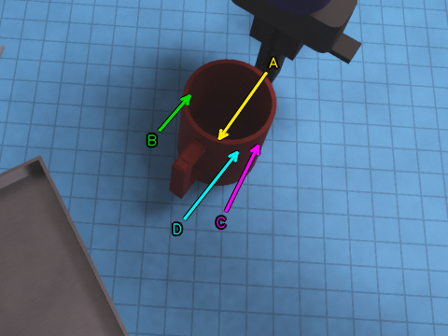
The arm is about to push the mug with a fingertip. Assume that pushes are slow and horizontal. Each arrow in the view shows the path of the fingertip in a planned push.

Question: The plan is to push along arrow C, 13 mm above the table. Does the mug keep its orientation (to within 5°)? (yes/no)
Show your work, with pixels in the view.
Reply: The push goes from [226, 210] to [258, 145].
In the view, it goes mostly up.
The center of mass is at [217, 134]. Projected to the push's height, it's at [214, 146].
The push's line passes right of the center of mass.
Pushing up, right of the center of mass, turns it counterclockwise.
Answer: no
